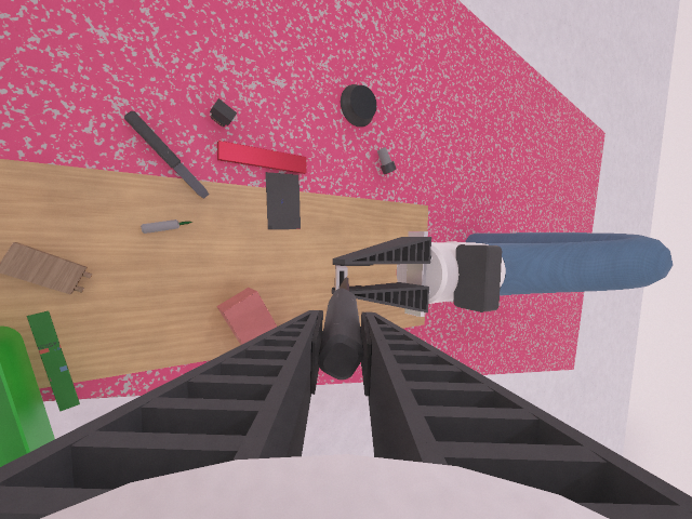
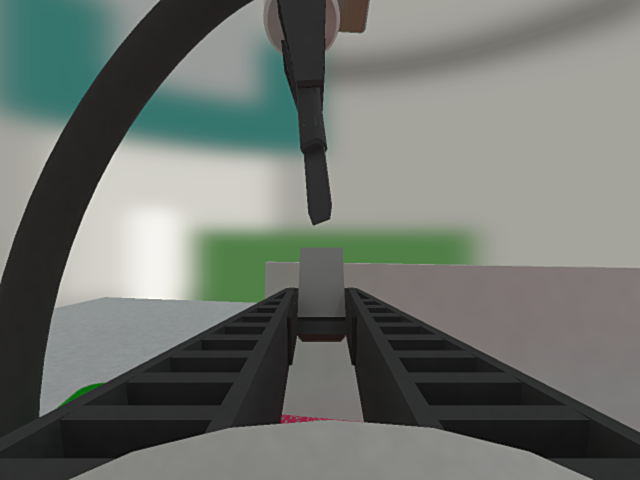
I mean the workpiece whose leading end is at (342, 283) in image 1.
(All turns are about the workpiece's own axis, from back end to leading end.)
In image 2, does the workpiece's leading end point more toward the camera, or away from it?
Toward
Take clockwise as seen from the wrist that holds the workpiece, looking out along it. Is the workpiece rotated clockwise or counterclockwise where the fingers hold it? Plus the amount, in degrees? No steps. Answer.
Clockwise, 28 degrees
